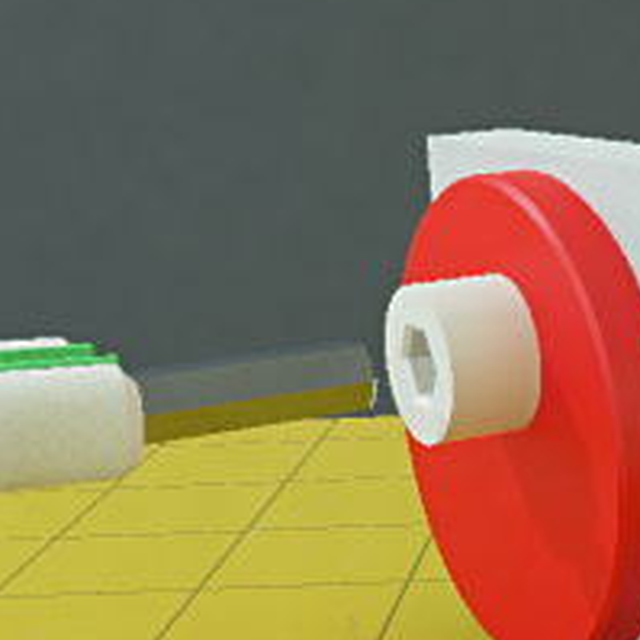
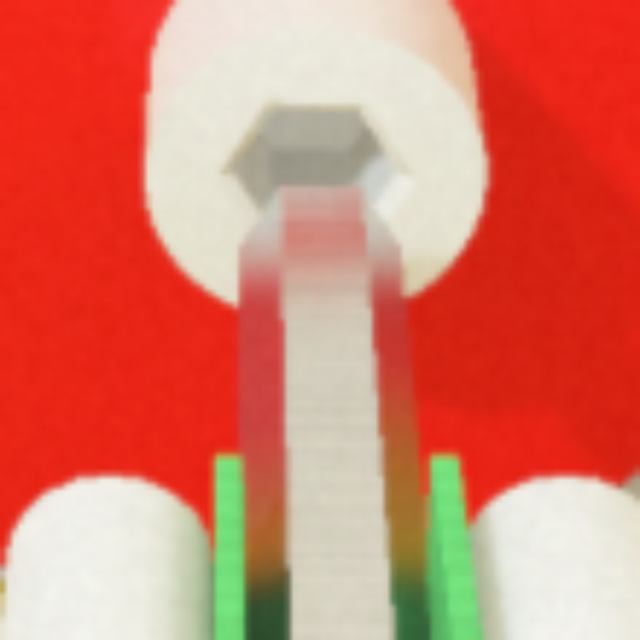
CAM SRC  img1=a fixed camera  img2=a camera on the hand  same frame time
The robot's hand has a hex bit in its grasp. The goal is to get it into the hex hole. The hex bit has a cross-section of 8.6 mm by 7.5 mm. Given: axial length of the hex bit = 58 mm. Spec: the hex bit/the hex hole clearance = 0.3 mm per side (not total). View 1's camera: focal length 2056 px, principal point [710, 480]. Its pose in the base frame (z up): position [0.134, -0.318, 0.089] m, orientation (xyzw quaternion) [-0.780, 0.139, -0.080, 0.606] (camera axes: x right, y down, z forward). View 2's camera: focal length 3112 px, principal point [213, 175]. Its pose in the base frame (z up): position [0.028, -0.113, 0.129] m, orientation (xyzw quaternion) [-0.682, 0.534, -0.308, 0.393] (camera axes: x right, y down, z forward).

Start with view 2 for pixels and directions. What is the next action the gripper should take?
It's lined up and straight, so push it straight in.
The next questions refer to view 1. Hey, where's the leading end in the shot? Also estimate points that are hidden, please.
[364, 373]
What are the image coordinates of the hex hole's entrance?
[417, 365]
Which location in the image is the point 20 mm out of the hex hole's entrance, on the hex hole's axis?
[254, 391]
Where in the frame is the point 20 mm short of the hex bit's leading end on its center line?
[196, 399]
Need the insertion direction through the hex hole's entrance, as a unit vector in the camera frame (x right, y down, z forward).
[0.85, -0.17, 0.50]
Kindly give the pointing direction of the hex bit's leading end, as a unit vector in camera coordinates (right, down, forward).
[0.85, -0.17, 0.50]
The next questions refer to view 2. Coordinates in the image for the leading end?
[320, 241]
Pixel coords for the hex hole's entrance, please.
[315, 179]
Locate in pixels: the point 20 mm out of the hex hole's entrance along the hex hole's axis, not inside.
[323, 382]
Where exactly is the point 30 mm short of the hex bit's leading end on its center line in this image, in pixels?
[335, 588]
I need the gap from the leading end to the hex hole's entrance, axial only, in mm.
6.7 mm
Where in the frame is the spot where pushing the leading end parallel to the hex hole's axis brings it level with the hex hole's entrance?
[317, 178]
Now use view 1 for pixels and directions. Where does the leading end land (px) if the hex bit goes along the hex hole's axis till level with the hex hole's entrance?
[418, 365]
